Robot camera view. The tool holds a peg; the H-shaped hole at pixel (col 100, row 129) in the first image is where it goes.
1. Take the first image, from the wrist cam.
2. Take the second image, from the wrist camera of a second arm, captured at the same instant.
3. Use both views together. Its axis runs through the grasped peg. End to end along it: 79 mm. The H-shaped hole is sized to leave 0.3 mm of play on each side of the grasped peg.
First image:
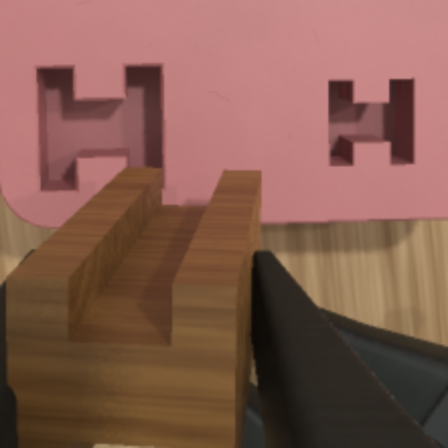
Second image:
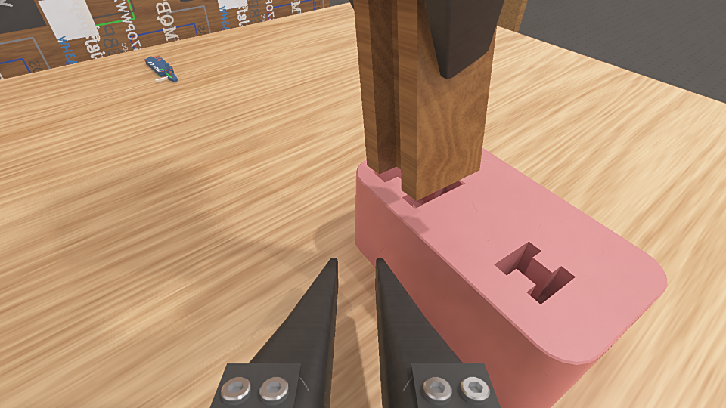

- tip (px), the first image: x=192, y=236
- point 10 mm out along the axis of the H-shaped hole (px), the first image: x=97, y=133
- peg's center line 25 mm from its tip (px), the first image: x=176, y=269
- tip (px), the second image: x=421, y=167
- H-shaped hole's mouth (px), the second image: x=418, y=177
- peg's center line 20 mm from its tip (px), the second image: x=422, y=112
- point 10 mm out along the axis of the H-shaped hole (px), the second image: x=421, y=158
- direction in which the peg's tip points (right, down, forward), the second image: [0.08, 0.80, 0.60]
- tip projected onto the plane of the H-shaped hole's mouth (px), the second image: x=412, y=220
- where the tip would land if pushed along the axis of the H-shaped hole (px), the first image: x=187, y=212
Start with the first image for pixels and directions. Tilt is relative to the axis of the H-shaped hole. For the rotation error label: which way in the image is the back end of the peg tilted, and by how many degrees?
Left, 8°
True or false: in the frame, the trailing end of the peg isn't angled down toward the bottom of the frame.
False
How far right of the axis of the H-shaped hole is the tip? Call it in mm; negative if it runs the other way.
19.5
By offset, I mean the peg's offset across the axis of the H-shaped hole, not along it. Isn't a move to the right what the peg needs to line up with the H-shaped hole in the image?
No
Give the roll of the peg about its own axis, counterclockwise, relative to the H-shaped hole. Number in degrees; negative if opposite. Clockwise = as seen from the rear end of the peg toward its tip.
-2
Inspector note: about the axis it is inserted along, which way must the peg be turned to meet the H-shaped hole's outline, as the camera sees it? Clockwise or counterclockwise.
counterclockwise
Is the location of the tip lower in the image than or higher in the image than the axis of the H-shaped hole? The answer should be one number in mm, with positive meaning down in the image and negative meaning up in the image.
18.8
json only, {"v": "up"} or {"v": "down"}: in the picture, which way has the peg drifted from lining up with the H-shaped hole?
{"v": "down"}
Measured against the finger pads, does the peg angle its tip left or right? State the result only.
right
